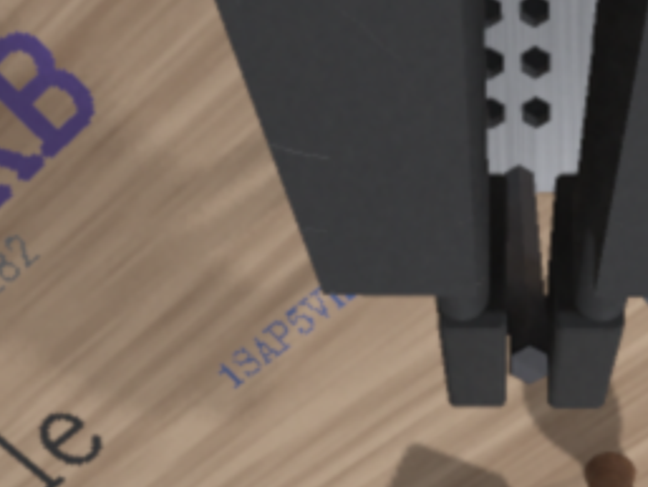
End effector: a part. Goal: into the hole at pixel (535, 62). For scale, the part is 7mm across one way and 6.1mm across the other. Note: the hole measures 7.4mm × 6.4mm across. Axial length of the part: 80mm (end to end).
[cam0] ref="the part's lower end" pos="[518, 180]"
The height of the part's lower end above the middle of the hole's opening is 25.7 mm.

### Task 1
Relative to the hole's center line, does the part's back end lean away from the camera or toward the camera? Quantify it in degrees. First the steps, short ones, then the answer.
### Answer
If it were straight, the part would be seen about 22° from end-on
It's seen about 19° from end-on
Its back end leans 22 - 19 = 3° toward the camera, so its leading end points away from the camera
=> Toward, 3°

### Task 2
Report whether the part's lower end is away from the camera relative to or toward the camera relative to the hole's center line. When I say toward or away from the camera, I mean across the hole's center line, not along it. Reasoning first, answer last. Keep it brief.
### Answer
Leading end at [518, 180], hole at [535, 62]
Gap along the axis ≈ 25.7 mm
Pushed straight in, it lands at [523, 135]
Its miss has a component of 73.7 px away from the camera
Scale that way ≈ 4.59 px/mm
Offset = 73.7 / 4.59 = 16.1 mm
=> Away

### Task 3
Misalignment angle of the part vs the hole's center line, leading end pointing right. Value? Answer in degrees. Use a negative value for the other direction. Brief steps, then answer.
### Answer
Leading end at [518, 180]
50 mm back along its center line: [524, 281]
If it were straight, that would be at [506, 293]
The difference has a component of 16.9 px right
At about 6.0 px/mm, that's 16.9 / 6.0 = 2.8 mm
Its back end leans asin(2.8 / 50) = 3° that way, so its leading end points left
=> -3
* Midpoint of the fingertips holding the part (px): [526, 339]
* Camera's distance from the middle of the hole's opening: 28.0 cm
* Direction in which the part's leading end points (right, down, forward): [-0.01, -0.50, 0.87]
